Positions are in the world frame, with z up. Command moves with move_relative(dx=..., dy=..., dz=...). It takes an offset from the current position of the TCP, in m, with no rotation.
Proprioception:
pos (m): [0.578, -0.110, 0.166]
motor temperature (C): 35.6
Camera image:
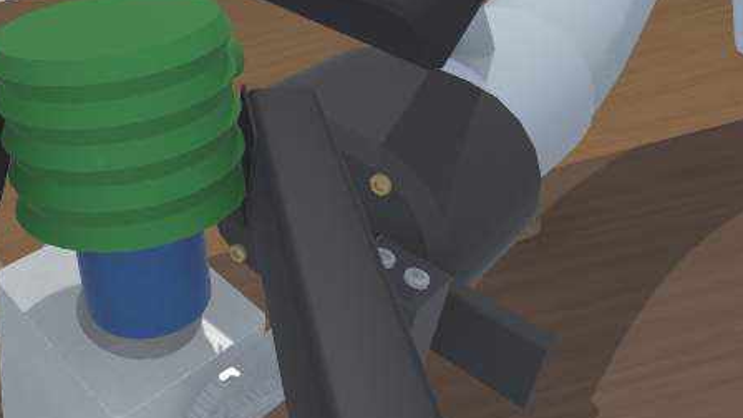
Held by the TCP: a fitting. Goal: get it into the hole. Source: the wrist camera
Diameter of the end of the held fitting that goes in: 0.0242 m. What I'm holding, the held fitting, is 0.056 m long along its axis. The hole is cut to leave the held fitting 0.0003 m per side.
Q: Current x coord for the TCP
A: 0.578

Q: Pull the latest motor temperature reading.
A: 35.6 C
